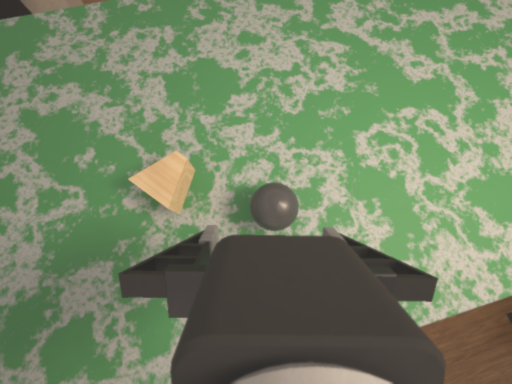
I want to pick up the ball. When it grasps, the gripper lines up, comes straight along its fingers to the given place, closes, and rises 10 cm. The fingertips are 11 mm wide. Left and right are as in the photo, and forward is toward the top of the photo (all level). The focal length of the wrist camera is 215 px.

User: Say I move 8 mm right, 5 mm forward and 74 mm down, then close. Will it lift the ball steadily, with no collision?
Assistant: No

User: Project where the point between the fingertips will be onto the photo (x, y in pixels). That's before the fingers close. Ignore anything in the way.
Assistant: (272, 235)

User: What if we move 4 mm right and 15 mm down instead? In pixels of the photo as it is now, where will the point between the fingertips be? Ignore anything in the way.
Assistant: (274, 236)

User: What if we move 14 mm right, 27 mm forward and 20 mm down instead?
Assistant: (284, 203)
